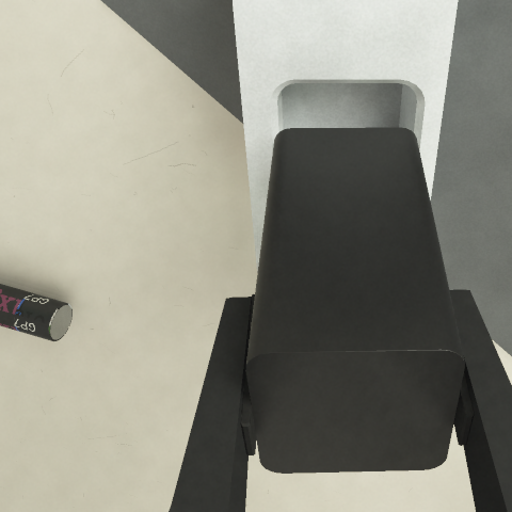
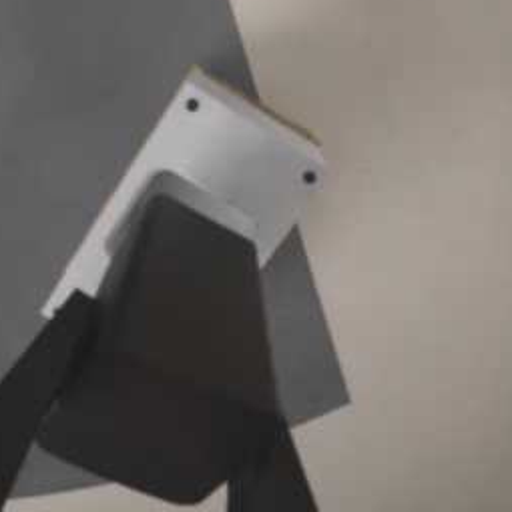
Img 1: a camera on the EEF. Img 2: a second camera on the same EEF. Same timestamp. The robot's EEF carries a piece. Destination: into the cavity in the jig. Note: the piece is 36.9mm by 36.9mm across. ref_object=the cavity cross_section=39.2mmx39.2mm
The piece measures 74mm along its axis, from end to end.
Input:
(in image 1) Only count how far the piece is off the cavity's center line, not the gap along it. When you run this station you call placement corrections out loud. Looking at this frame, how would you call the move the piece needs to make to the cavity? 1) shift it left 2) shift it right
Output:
2
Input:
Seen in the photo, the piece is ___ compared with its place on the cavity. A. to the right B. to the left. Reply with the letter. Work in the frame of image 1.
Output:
B
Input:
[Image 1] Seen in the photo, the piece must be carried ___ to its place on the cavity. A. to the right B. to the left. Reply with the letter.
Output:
A
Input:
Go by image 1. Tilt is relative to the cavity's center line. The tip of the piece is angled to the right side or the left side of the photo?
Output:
It is angled to the right side.
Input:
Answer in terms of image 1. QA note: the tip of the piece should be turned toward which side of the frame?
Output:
Left
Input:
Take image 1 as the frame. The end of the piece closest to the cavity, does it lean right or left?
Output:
It leans right.
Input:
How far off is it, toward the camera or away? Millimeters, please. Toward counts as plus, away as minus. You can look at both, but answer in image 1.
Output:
-1.2 mm
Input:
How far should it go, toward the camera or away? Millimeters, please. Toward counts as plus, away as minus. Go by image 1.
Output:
+1.2 mm
